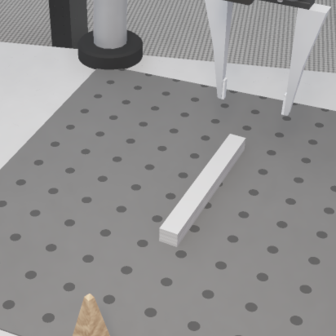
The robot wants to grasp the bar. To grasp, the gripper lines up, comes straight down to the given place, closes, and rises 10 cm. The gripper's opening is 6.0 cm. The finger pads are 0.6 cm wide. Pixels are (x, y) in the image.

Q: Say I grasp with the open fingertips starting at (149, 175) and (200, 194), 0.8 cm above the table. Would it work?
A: No.
